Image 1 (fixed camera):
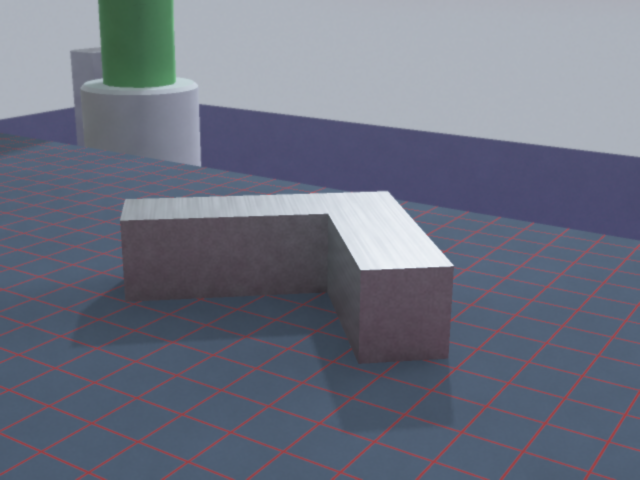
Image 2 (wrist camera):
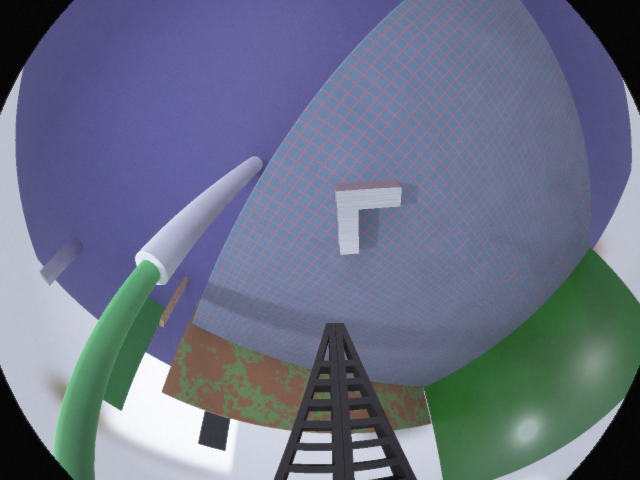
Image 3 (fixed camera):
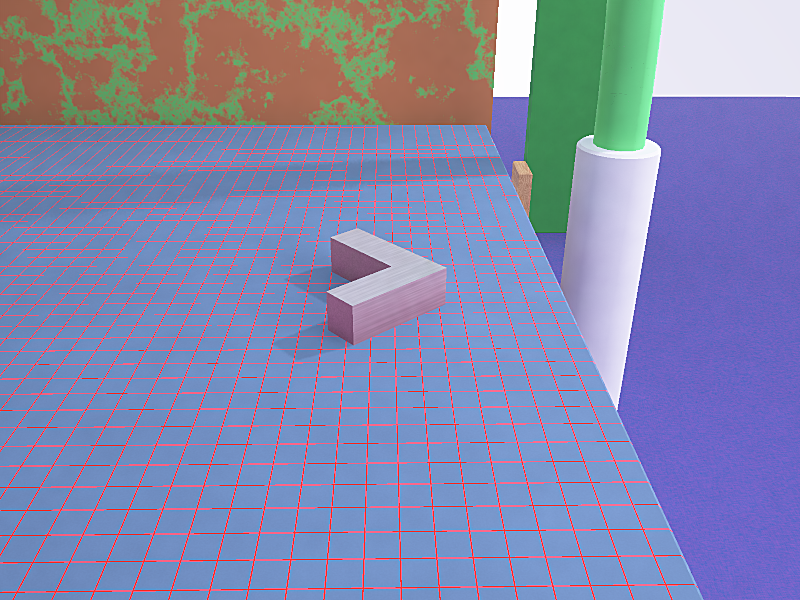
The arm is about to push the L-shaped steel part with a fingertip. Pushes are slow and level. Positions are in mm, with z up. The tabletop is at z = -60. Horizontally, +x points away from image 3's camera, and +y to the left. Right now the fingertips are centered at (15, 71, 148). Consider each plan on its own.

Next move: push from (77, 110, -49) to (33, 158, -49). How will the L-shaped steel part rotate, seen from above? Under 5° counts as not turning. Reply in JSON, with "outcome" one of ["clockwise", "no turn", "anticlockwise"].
{"outcome": "anticlockwise"}

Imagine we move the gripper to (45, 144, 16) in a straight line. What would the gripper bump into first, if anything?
Nothing

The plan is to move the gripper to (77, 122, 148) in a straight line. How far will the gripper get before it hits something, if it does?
All the way

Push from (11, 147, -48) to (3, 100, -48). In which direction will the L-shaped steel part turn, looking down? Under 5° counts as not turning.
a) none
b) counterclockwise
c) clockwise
c

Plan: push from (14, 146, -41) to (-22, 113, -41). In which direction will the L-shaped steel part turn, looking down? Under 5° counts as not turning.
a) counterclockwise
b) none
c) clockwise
a

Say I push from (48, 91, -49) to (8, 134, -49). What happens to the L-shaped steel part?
It slides, and turns counterclockwise by about 20° (seen from above).

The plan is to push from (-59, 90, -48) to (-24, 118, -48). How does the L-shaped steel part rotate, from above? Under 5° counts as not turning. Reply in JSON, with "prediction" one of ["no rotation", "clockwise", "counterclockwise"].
{"prediction": "clockwise"}

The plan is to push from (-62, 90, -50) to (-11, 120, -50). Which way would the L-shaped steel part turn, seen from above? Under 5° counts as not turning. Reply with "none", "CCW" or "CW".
CW

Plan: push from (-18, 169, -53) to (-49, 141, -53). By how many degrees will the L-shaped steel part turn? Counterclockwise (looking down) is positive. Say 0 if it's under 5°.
18

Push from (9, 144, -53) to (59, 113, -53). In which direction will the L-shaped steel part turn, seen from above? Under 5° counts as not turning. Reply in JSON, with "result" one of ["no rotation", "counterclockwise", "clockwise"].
{"result": "clockwise"}

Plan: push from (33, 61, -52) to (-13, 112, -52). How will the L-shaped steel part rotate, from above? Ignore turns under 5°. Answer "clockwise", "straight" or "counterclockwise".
clockwise

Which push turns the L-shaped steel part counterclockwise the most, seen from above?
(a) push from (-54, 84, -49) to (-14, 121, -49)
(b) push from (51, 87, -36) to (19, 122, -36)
(b)
